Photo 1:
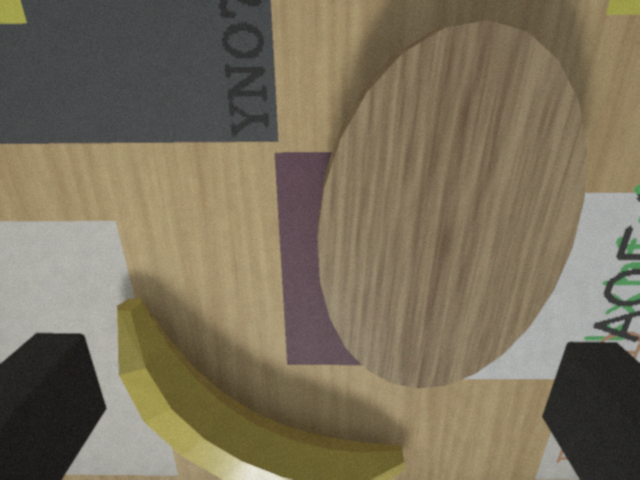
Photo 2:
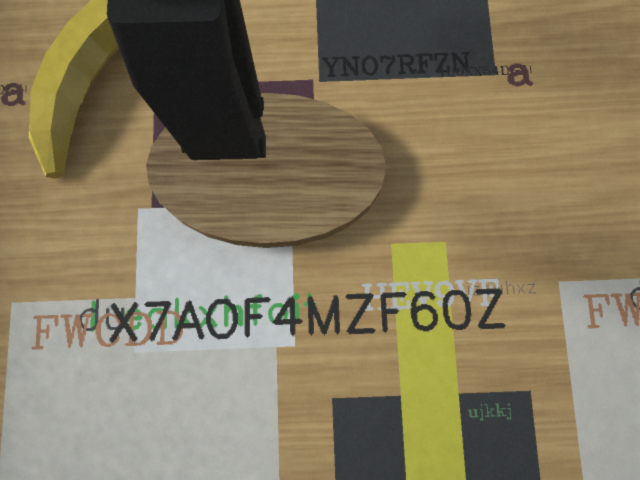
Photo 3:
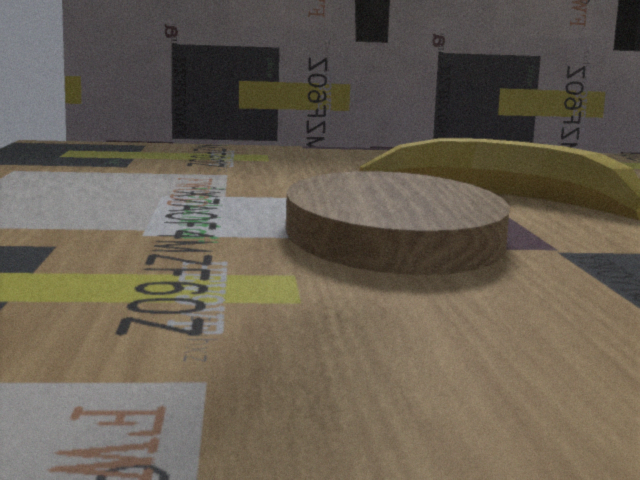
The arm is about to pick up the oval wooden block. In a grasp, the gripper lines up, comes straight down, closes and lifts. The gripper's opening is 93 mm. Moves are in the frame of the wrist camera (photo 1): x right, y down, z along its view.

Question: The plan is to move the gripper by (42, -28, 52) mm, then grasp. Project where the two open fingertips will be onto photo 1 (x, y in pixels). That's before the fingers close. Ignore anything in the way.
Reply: (307, 239) and (585, 242)

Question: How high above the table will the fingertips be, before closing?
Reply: 13 mm

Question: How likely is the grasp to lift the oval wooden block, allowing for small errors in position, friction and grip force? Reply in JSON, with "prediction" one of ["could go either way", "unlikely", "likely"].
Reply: {"prediction": "could go either way"}
